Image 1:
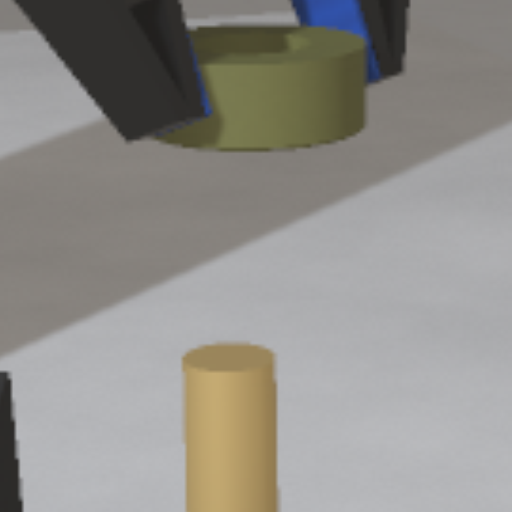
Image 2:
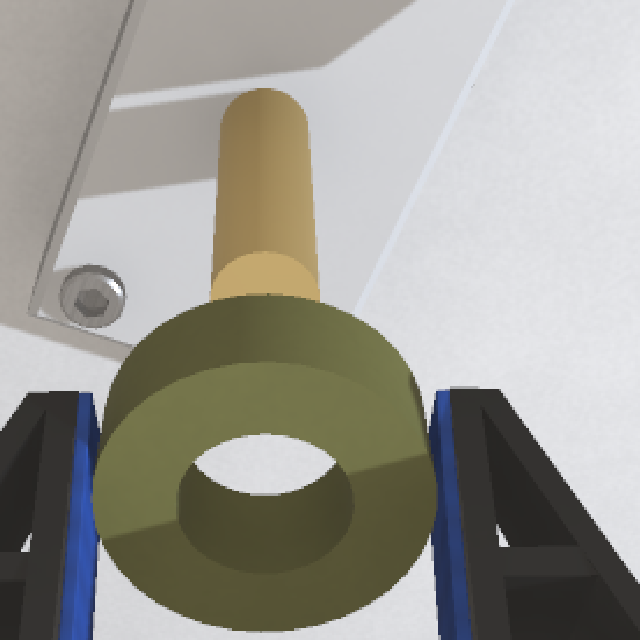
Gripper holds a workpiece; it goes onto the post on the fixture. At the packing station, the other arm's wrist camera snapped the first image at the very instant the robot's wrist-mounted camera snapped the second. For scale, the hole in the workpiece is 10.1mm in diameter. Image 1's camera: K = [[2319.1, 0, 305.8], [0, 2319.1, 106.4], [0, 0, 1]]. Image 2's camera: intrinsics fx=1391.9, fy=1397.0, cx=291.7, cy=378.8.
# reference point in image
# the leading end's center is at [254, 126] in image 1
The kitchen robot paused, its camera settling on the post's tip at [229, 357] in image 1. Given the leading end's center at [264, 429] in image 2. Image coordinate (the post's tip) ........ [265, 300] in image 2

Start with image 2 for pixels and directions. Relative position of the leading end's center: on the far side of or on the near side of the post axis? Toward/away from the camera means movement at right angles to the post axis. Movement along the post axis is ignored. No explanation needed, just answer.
near side
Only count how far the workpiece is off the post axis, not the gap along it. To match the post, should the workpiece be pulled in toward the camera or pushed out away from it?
Pushed out
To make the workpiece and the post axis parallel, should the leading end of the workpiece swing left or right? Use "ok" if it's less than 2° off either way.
ok
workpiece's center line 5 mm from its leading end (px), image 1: [252, 69]
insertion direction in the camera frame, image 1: [0.01, 0.98, 0.21]
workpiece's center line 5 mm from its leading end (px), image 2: [265, 481]
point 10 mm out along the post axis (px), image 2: [265, 375]
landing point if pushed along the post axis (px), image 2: [264, 255]
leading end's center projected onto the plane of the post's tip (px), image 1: [258, 366]
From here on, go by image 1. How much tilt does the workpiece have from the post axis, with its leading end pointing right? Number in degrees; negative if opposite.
0
